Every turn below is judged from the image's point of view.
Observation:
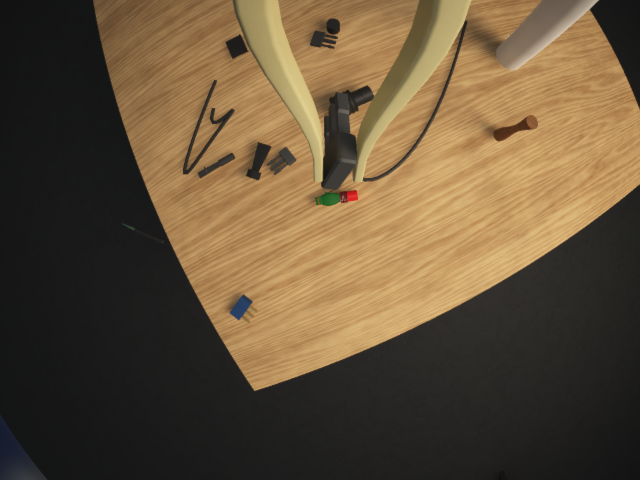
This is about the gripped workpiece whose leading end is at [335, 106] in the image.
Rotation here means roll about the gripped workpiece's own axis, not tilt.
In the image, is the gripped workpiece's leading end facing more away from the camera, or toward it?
away
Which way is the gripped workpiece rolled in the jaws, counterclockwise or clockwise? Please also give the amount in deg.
16° clockwise
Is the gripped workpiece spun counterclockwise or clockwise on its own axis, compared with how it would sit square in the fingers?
clockwise
